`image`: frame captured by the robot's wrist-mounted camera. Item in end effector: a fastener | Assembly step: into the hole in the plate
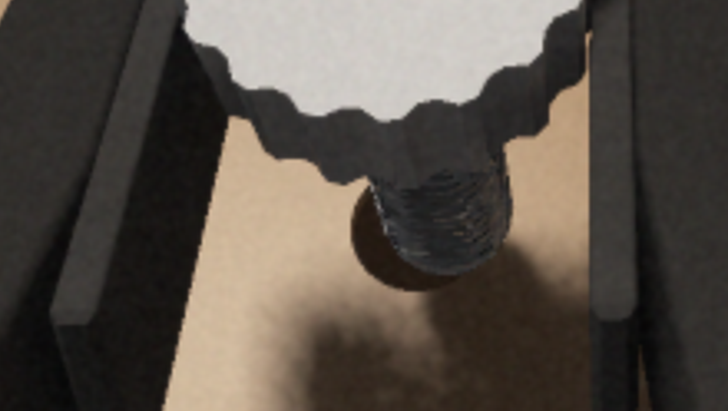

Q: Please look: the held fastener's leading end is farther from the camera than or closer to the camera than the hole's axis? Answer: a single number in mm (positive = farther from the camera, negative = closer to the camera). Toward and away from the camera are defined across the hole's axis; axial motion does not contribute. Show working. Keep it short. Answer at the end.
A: Tip at (448, 215), hole at (419, 225)
Gap along the axis ≈ 9.1 mm
Pushed straight in, it lands at (458, 257)
Its miss has a component of 40.6 px closer to the camera
Scale that way ≈ 11.59 px/mm
Offset = 40.6 / 11.59 = 3.5 mm
Final answer: -3.5
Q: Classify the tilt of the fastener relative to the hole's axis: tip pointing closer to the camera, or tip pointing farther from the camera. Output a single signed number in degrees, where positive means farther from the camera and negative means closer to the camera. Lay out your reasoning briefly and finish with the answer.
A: Tip at (448, 215)
30 mm back along its center line: (407, 36)
If it were straight, that would be at (407, 36)
The difference has a component of 0.0 px closer to the camera
At about 14.43 px/mm, that's 0.0 / 14.43 = 0.0 mm
Its back end leans asin(0.0 / 30) = 0° that way
Final answer: 0
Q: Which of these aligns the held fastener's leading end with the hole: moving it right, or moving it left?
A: left
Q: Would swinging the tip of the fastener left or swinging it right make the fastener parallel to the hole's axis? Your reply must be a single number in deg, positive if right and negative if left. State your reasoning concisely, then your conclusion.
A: Tip at (448, 215)
30 mm back along its center line: (407, 36)
If it were straight, that would be at (407, 36)
The difference has a component of 0.0 px right
At about 16.39 px/mm, that's 0.0 / 16.39 = 0.0 mm
Its back end leans asin(0.0 / 30) = 0° that way
Final answer: 0
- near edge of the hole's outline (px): (434, 289)
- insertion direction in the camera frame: [0.00, 0.47, 0.88]
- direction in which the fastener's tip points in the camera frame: [0.00, 0.47, 0.88]
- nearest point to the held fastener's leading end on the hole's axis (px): (407, 182)
